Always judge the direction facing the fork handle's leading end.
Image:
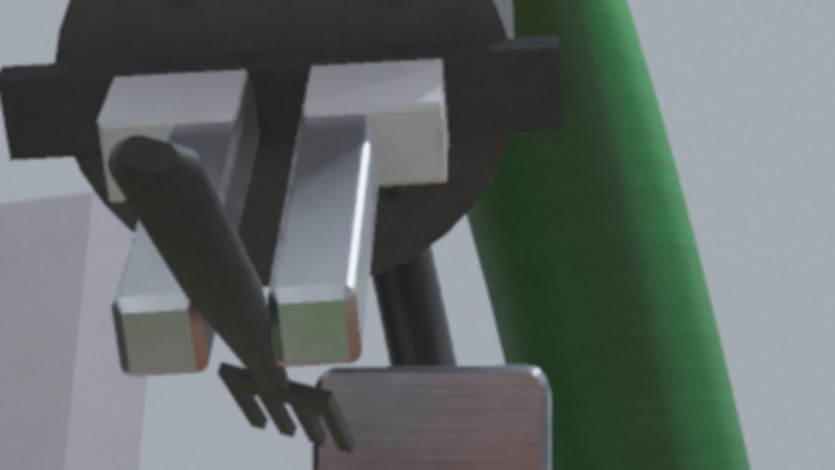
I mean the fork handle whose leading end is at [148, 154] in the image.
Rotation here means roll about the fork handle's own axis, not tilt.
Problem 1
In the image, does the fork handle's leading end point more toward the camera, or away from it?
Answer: Toward

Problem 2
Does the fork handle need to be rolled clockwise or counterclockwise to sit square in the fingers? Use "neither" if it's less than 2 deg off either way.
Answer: Counterclockwise

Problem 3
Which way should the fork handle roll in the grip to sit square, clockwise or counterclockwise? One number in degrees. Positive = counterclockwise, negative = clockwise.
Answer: 19
